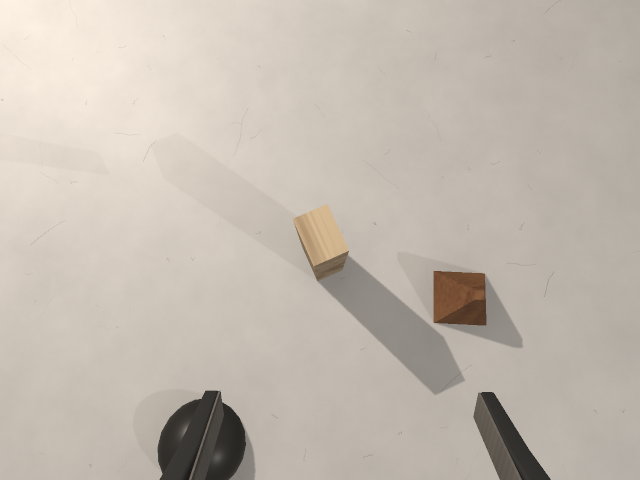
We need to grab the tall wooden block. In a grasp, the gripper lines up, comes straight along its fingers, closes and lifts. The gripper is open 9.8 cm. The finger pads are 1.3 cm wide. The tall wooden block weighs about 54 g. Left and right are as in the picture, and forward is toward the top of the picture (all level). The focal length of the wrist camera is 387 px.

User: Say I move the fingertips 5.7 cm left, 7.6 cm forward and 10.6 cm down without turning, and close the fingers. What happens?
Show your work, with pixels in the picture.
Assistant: Open fingertips: [185, 253] and [325, 253]
Their height above the table: 8.4 cm
Way in: a finger hits the tall wooden block at [326, 260].
Answer: A finger hits the tall wooden block on the way in.

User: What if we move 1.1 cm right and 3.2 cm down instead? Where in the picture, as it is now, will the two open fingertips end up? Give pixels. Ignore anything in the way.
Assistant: [263, 387] and [473, 388]

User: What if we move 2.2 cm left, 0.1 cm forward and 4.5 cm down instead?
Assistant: [202, 381] and [397, 382]

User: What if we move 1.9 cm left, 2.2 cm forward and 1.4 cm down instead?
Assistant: [190, 342] and [416, 343]

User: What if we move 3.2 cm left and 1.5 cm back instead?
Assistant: [137, 444] and [394, 446]
